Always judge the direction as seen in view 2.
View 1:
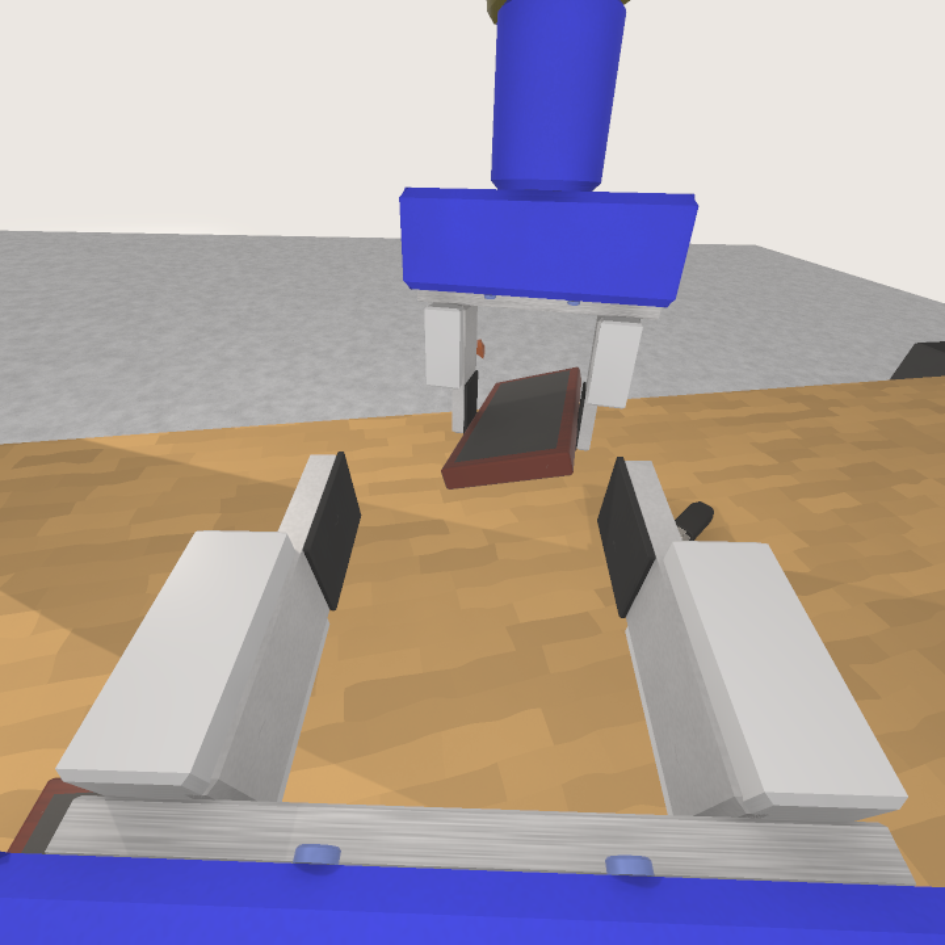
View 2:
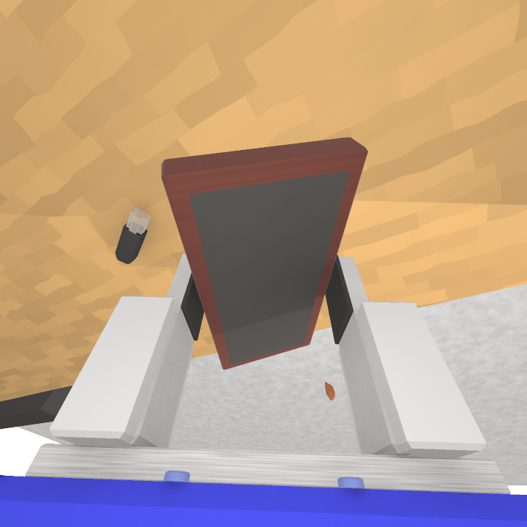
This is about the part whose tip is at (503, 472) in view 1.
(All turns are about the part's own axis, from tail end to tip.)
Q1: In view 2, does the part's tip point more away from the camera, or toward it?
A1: Toward
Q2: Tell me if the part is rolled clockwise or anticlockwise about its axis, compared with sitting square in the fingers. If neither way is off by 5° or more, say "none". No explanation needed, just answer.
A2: Anticlockwise
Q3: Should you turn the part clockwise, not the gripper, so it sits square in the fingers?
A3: Yes
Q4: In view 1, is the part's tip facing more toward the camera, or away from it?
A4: Toward
